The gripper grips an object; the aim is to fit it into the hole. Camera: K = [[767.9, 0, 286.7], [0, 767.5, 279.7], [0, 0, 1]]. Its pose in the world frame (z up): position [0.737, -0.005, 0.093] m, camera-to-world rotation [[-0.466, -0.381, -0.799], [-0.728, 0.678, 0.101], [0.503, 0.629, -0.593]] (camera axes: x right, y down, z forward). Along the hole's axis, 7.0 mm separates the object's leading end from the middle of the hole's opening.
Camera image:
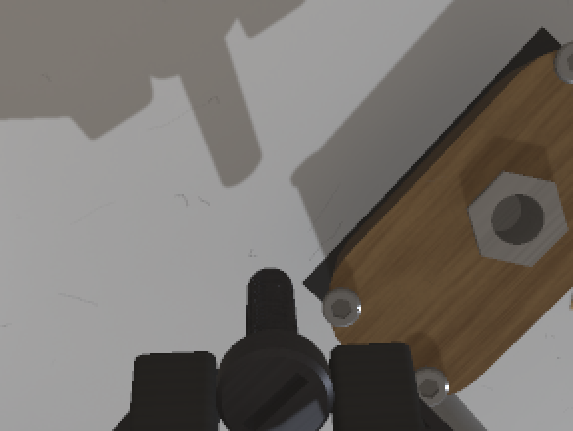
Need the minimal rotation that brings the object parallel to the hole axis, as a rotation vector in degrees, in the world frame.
[2, 16, -4]

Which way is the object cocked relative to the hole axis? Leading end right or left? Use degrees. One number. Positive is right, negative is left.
-8

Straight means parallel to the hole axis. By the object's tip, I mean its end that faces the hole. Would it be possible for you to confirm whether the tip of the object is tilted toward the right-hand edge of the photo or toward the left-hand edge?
It is tilted toward the left-hand edge.

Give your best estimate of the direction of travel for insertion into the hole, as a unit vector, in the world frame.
[-0.76, -0.09, -0.64]

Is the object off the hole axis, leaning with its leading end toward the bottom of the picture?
no

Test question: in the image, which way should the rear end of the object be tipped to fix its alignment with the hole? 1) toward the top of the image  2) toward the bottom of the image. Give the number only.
1

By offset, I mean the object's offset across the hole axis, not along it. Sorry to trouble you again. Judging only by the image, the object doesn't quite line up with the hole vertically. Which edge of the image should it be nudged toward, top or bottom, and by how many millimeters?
Top, 11.2 mm

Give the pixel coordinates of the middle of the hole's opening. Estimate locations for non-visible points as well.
[517, 219]

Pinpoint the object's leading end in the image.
[270, 288]

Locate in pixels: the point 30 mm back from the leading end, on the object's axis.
[274, 386]

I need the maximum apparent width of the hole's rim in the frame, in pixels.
53 px

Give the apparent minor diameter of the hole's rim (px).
50 px

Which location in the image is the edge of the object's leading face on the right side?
[293, 287]

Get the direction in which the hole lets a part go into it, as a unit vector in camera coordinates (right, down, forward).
[0.10, -0.17, 0.98]

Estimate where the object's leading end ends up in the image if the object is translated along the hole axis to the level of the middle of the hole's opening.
[275, 281]

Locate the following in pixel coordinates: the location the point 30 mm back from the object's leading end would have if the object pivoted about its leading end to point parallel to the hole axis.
[240, 331]

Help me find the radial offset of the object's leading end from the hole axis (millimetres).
42.6 mm
